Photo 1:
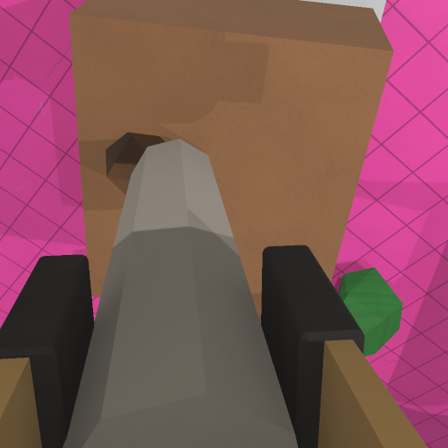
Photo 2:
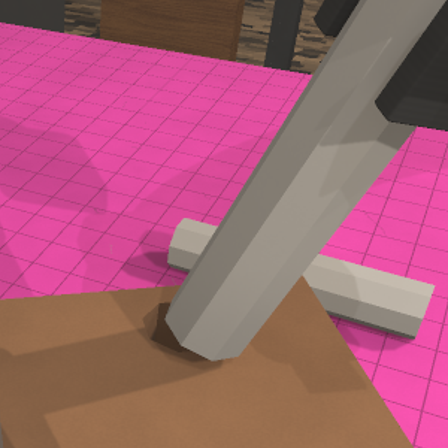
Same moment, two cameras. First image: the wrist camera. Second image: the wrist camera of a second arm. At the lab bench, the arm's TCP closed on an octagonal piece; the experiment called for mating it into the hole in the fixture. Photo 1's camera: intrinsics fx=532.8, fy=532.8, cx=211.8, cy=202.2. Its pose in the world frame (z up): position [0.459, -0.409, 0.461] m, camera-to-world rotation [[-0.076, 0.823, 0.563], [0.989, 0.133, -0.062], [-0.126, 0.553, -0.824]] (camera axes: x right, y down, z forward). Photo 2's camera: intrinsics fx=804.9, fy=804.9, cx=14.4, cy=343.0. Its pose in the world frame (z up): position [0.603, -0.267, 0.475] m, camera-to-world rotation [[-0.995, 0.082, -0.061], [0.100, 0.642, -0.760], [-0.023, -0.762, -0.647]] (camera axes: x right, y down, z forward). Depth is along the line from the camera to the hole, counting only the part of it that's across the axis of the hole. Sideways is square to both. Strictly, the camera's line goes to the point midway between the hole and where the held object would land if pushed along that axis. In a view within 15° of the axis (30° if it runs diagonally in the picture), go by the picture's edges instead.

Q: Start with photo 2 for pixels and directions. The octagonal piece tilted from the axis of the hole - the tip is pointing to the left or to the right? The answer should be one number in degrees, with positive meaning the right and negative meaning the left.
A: -19

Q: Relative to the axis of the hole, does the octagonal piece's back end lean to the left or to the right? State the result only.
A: Right

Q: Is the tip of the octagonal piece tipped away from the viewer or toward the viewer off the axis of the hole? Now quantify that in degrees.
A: Away, 4°

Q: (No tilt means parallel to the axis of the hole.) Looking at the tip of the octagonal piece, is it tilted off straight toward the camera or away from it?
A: Away

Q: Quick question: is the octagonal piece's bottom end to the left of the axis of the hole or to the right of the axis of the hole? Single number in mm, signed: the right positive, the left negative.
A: 5.6

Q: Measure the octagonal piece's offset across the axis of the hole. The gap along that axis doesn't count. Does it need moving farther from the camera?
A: Yes.

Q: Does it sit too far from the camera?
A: No.
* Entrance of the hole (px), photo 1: (143, 168)
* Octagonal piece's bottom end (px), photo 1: (173, 180)
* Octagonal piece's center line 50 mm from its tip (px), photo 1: (176, 252)
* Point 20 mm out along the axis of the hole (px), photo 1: (125, 206)
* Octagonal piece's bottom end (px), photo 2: (204, 327)
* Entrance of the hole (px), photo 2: (184, 325)
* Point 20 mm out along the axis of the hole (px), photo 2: (192, 268)
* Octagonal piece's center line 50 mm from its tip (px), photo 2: (304, 184)
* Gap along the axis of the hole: 7.5 mm
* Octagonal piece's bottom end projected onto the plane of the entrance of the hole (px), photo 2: (201, 348)
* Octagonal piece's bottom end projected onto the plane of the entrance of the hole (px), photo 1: (178, 166)

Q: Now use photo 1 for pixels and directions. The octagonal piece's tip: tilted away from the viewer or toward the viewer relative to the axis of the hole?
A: Away

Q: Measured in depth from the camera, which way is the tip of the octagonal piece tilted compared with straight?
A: Away from the camera

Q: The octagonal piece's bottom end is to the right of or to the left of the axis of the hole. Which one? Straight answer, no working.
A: Right

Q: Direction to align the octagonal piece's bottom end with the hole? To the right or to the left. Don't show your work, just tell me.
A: Left
